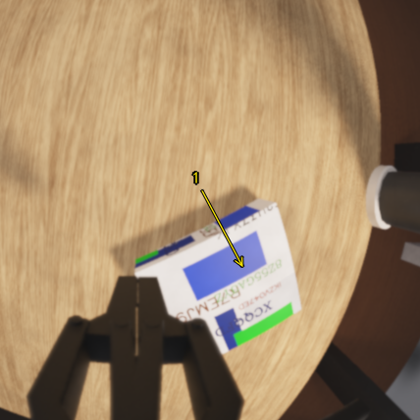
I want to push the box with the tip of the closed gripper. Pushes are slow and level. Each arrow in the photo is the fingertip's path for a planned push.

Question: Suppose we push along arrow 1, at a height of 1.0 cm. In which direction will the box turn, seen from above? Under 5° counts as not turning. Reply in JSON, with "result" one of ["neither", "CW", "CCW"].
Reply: {"result": "CW"}

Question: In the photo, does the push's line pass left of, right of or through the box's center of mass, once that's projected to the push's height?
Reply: Right of it

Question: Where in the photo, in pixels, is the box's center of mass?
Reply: (227, 290)

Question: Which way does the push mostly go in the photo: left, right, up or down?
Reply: down

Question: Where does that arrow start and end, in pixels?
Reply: From (202, 190) to (242, 265)
